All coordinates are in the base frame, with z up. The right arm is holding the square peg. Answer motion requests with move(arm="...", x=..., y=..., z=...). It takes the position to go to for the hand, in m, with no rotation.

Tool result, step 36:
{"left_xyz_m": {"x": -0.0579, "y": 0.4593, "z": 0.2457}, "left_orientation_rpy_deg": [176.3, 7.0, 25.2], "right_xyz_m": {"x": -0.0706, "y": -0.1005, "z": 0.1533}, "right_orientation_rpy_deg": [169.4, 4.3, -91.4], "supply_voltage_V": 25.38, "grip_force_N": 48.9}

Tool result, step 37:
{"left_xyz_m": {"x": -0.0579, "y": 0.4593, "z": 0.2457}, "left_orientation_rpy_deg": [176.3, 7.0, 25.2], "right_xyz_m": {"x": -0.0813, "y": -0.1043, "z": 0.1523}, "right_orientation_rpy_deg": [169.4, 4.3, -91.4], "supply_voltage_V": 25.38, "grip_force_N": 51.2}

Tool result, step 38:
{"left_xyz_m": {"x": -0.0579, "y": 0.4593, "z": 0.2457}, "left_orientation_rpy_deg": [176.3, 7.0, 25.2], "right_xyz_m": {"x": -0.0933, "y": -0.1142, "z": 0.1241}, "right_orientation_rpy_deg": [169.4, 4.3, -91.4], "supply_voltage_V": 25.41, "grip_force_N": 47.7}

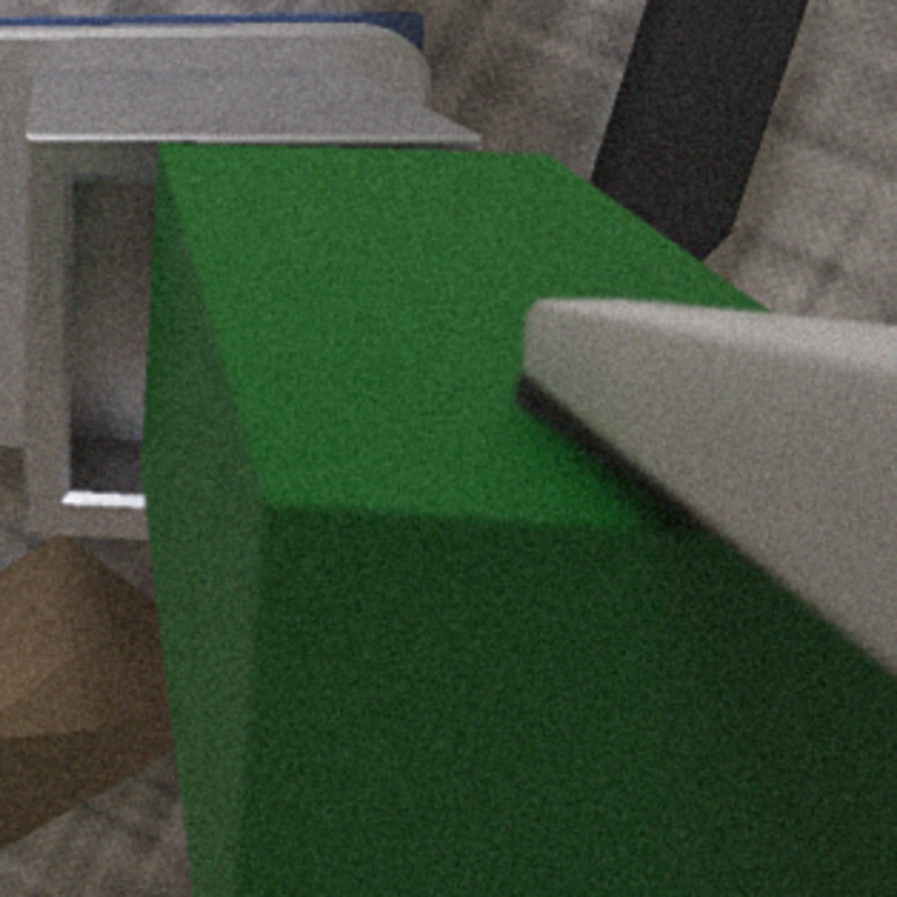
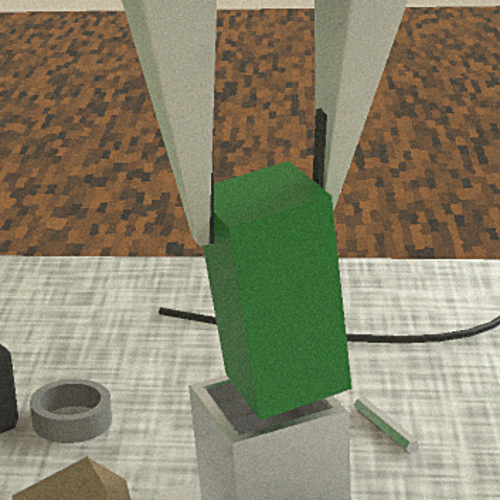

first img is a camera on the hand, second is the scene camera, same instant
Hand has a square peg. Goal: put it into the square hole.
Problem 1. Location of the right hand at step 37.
{"x": -0.0813, "y": -0.1043, "z": 0.1523}
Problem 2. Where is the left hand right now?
{"x": -0.0579, "y": 0.4593, "z": 0.2457}
